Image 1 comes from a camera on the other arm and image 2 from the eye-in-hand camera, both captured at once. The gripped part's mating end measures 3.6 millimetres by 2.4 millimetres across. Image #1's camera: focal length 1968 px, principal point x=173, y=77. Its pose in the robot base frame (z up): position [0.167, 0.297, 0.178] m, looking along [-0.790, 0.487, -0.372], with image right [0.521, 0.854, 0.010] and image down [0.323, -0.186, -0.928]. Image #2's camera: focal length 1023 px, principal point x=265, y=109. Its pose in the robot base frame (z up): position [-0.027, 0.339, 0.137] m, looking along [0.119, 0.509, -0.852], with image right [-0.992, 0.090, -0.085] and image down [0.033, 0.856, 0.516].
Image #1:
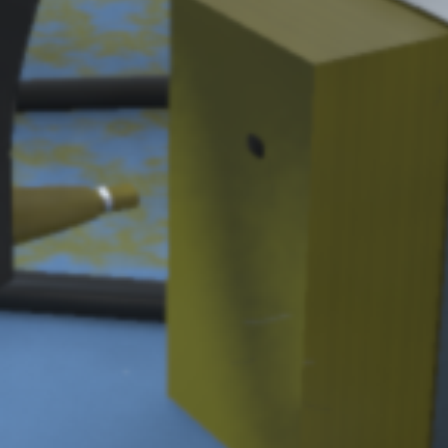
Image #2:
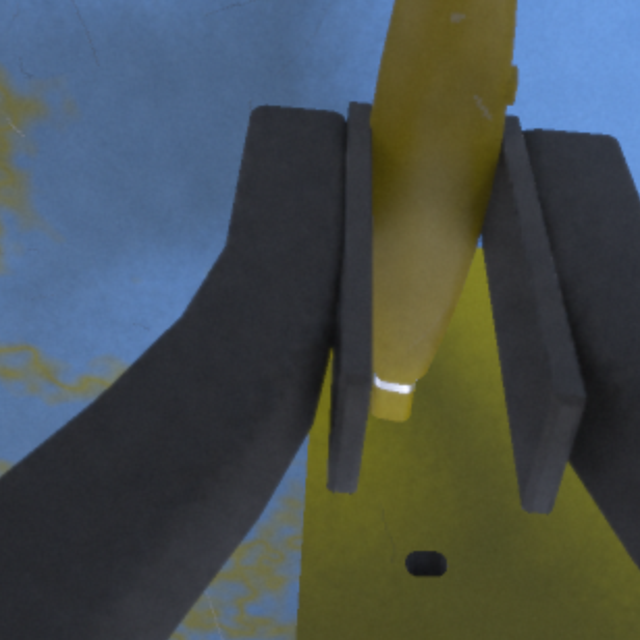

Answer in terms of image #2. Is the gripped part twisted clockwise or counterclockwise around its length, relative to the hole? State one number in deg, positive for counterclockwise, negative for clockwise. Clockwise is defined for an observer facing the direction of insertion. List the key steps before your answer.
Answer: Across its tip, its midline runs from x=369, y=406 to x=409, y=413
Matched to the hole, that would run from x=369, y=408 to x=410, y=412
So it's rolled about 7° clockwise
Answer: -7
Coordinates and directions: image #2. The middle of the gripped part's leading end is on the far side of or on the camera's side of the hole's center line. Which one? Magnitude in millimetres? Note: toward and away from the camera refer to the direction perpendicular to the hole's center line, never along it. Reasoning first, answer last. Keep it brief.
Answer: Image #2: tip at x=389, y=410, hole at x=426, y=563
Image #1: tip at x=134, y=195, hole at x=255, y=146
Let g be the gap along the axis, d the offset away from image #2's camera, and s the offset to the right in image #2
s ≈ -3.0 mm
In image #2 it looks 12.5 mm out along the axis: 0.58 g + 0.82 d + 0.02 s = 12.5
In image #1 it looks 16.3 mm out along the axis: 0.86 g + 0.25 d + 0.45 s = 16.3
Solving: g = 20.2 mm, d = 1.0 mm
Answer: Far side, 1.0 mm
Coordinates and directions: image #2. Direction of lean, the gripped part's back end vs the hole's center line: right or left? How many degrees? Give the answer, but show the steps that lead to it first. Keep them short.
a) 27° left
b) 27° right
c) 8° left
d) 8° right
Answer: Tip at x=389, y=410
30 mm back along its center line: x=435, y=129
If it were straight, that would be at x=378, y=126
The difference has a component of 56.8 px right
At about 13.58 px/mm, that's 56.8 / 13.58 = 4.2 mm
Its back end leans asin(4.2 / 30) = 8° that way, so its tip points left
Answer: d
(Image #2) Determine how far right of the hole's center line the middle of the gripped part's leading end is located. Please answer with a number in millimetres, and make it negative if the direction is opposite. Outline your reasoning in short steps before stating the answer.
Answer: Tip at x=389, y=410, hole at x=426, y=563
Gap along the axis ≈ 20.3 mm
Pushed straight in, it lands at x=395, y=553
Its miss has a component of 30.6 px left
Scale that way ≈ 10.21 px/mm
Offset = 30.6 / 10.21 = 3.0 mm
Answer: -3.0
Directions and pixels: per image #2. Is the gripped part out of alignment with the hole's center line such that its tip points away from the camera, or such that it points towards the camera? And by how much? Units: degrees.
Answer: 0°
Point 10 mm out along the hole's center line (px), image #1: x=191, y=161
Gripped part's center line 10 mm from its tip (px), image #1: x=59, y=208
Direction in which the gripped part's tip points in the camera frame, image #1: [0.92, -0.14, 0.37]
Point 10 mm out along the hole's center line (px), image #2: x=425, y=496
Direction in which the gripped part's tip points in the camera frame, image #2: [-0.05, 0.85, 0.52]
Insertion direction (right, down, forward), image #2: [0.09, 0.86, 0.51]
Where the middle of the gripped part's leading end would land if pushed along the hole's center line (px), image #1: x=268, y=161
